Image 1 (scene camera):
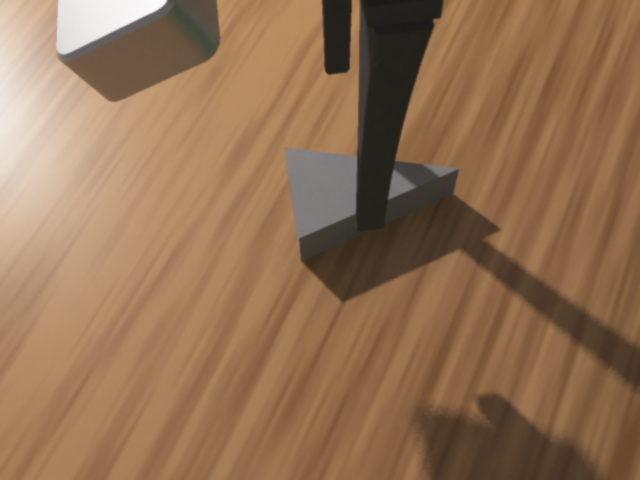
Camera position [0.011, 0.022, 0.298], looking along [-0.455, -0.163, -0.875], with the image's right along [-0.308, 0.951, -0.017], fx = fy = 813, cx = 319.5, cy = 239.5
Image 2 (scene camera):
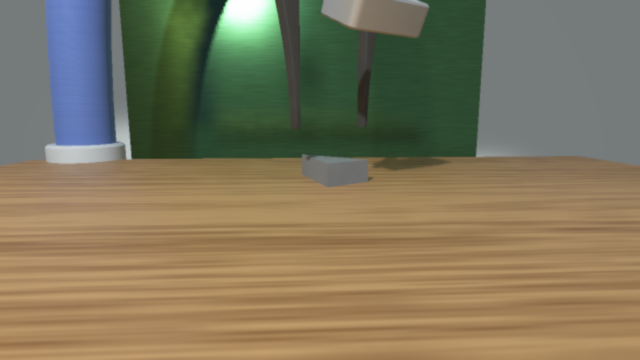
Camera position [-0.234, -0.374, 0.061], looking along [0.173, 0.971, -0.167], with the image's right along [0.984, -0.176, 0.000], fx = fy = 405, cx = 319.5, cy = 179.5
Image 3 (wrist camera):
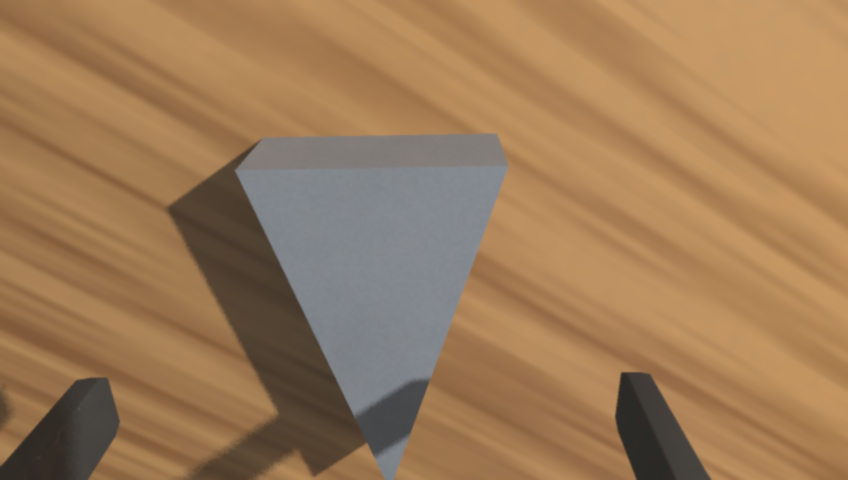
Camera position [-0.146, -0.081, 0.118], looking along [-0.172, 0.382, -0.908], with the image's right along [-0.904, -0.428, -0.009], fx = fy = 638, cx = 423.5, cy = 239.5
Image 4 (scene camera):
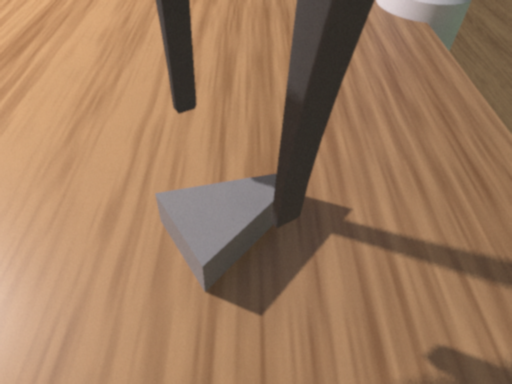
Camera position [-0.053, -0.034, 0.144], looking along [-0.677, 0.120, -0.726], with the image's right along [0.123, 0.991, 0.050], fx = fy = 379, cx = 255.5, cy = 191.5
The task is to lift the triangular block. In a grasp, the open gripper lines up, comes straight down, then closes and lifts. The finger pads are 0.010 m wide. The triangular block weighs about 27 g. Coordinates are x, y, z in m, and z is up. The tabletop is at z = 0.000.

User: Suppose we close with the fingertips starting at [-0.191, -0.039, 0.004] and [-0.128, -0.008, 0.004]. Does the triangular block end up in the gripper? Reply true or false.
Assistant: true
